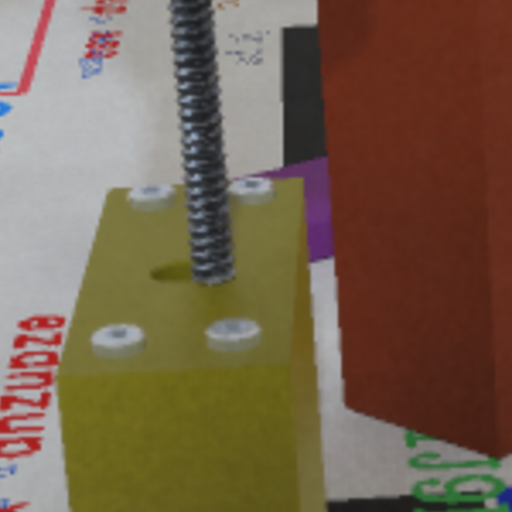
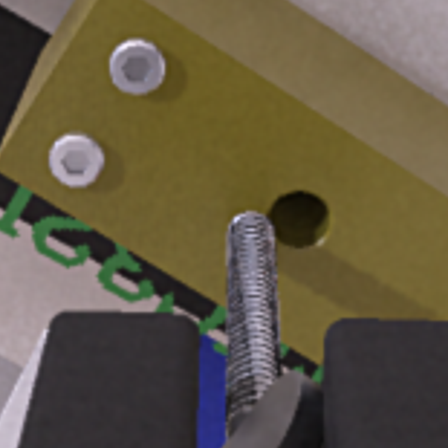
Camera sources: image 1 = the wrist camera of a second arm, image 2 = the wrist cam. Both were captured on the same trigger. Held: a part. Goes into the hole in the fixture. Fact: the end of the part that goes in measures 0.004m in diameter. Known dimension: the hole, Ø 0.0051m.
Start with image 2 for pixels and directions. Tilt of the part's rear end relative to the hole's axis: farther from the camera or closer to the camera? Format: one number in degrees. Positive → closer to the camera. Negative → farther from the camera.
0
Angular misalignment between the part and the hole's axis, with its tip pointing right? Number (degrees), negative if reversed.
0
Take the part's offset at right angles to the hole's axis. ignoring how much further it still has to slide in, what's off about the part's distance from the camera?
it's too far
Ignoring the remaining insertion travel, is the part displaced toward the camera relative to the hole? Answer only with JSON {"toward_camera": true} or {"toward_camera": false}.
{"toward_camera": false}
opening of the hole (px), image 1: [181, 271]
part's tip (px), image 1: [213, 278]
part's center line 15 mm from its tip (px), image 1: [199, 111]
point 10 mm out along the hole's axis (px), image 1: [171, 162]
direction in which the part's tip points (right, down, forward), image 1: [0.07, 0.93, 0.37]
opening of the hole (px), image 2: [299, 221]
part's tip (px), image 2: [250, 232]
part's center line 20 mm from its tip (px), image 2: [253, 335]
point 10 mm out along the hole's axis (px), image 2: [304, 268]
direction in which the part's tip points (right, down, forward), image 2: [0.01, -0.41, 0.91]
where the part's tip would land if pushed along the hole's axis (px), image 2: [250, 231]
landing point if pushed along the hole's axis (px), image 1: [214, 280]
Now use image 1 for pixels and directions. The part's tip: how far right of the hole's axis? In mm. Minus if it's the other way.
+2.8
